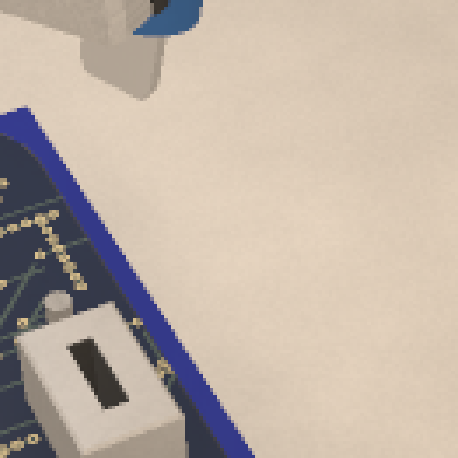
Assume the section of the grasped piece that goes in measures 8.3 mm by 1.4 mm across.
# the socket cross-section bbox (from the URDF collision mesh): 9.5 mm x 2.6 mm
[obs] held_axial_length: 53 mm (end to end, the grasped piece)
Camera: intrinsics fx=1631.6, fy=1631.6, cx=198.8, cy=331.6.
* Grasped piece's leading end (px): [116, 84]
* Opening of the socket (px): [98, 372]
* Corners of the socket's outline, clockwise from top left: [68, 346], [91, 338], [128, 399], [105, 408]
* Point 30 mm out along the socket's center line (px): [72, 148]
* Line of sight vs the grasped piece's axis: 56.4 degrees
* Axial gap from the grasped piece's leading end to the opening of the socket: 27.0 mm
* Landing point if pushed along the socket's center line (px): [134, 283]
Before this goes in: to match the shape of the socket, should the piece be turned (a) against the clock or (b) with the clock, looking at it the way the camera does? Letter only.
b
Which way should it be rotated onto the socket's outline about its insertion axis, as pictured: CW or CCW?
CW
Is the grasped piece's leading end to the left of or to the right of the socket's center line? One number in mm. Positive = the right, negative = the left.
4.7
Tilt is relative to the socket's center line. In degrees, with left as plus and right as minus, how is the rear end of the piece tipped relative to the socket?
-10.9°
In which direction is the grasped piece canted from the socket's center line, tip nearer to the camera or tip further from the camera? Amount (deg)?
3.7 degrees nearer
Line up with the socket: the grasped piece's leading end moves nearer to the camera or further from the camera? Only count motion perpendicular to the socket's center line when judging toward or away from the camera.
Nearer
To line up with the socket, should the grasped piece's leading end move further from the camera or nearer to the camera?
Nearer
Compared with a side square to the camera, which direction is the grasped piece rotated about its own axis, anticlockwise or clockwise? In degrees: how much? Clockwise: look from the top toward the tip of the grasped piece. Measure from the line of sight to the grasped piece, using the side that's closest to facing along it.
31.9 degrees clockwise
